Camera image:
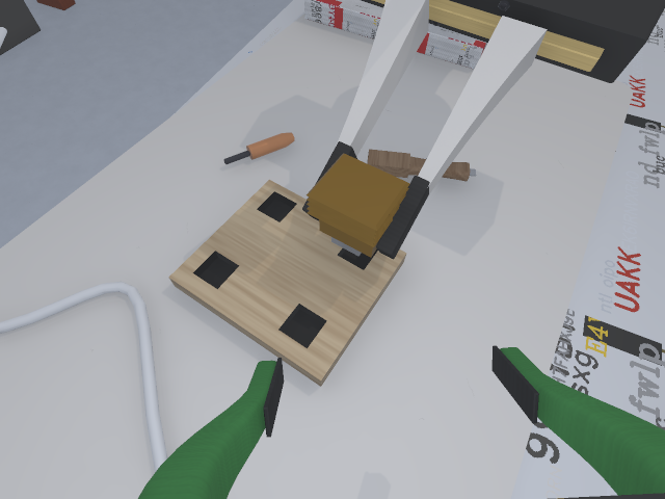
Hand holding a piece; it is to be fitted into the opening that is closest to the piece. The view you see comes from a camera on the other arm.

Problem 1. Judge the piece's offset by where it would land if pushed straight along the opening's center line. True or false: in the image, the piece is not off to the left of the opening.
False
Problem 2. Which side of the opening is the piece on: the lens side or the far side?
the far side
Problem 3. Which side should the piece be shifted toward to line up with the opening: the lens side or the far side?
the lens side
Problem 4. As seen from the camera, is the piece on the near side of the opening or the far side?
far
